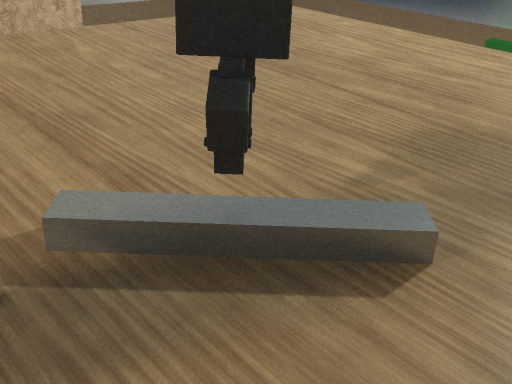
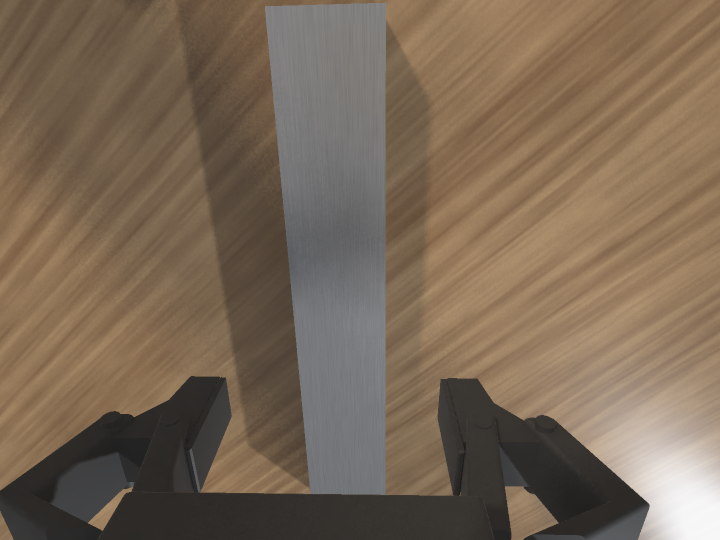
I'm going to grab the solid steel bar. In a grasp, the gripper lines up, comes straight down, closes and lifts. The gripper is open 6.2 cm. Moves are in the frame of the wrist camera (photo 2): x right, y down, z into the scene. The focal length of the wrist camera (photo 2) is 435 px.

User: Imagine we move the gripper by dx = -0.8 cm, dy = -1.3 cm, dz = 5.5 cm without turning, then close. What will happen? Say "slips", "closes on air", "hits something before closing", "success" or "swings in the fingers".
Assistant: success

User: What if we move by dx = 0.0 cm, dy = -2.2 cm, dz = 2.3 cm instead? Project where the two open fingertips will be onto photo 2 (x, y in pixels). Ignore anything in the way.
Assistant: [249, 313] and [426, 314]

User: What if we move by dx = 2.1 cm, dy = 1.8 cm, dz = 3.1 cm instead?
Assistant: [312, 420] and [482, 422]

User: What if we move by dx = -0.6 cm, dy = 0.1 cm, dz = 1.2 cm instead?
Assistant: [223, 388] and [414, 390]

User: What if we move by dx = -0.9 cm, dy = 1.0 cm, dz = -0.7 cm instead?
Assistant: [189, 441] and [410, 443]

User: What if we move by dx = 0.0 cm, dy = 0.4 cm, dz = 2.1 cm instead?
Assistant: [247, 390] and [427, 391]

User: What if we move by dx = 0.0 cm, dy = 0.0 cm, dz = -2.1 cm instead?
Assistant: [204, 420] and [453, 423]
